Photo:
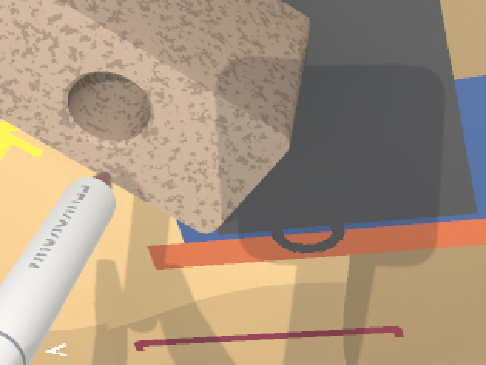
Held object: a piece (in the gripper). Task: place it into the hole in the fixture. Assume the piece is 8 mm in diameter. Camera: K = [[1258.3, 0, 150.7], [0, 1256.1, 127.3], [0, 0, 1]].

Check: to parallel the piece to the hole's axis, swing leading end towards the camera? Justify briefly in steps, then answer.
If it were straight, the piece would be seen about 42° from end-on
It's seen about 23° from end-on
Its back end leans 42 - 23 = 19° towards the camera, so its leading end points away from the camera
So: yes

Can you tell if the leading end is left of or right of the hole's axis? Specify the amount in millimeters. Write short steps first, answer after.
Leading end at (108, 171), hole at (107, 110)
Gap along the axis ≈ 15.7 mm
Pushed straight in, it lands at (129, 113)
Its miss has a component of 21.3 px right
Scale that way ≈ 5.88 px/mm
Offset = 21.3 / 5.88 = 3.6 mm
So: right, 3.6 mm
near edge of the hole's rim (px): (118, 78)
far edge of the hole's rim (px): (96, 140)
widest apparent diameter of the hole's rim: 85 px
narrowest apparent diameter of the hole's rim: 65 px
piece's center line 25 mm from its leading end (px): (72, 229)
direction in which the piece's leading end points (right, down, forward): [0.17, -0.30, 0.94]
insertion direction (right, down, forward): [0.19, -0.60, 0.78]
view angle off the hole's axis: 39°
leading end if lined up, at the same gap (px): (86, 168)
